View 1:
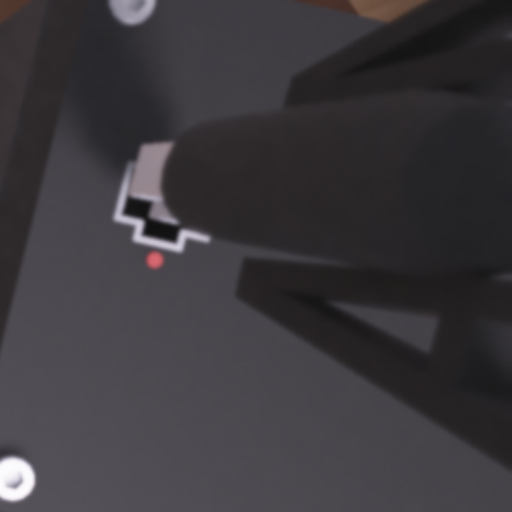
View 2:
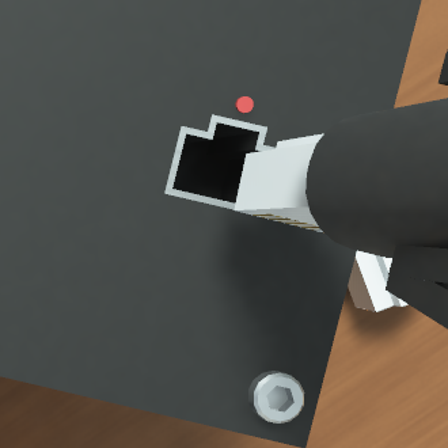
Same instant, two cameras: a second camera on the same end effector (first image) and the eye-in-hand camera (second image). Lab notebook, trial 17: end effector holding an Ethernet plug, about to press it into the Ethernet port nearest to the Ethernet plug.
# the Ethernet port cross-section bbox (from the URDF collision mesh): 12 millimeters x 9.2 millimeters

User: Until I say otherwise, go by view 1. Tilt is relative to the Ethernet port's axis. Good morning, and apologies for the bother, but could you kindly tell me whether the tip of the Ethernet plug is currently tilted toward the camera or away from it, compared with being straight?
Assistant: Away

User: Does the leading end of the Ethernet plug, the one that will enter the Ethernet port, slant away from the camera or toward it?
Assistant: away

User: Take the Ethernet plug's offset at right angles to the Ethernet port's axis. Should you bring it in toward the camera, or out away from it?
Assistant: Out away from it

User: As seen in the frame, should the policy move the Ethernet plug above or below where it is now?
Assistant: Below

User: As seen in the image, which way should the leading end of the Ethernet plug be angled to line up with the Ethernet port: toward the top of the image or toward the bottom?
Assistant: bottom
